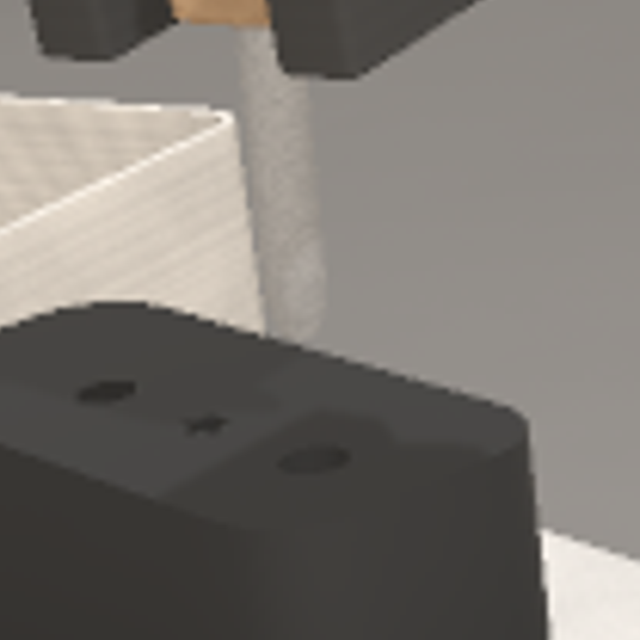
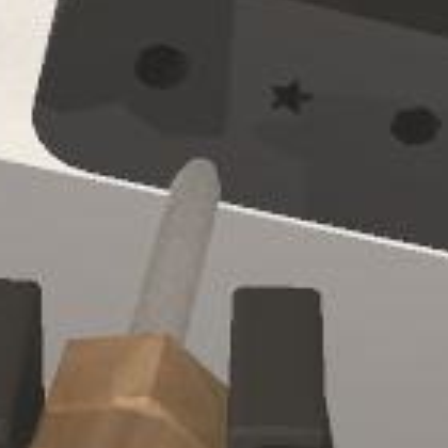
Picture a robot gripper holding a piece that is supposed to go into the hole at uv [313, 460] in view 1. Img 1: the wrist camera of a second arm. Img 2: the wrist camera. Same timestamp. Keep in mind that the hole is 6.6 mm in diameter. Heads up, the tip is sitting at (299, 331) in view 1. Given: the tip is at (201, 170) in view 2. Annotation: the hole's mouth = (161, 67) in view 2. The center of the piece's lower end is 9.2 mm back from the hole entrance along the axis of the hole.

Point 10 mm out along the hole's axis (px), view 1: (299, 354)
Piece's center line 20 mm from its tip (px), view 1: (278, 126)
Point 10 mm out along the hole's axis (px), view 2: (154, 128)
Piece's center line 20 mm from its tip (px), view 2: (166, 300)
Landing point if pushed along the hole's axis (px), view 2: (205, 113)
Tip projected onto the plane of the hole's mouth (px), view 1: (312, 426)

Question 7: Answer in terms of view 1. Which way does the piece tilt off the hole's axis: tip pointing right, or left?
Left

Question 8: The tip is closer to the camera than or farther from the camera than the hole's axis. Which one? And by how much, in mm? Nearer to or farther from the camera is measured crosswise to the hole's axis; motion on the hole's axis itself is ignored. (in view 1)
9 mm farther

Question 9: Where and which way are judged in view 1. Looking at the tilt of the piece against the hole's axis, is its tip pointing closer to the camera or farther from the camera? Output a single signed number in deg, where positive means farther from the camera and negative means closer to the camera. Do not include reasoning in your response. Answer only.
8.9

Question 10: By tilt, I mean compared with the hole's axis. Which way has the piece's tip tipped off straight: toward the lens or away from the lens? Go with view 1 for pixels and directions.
Away from the lens, by 8.9°.
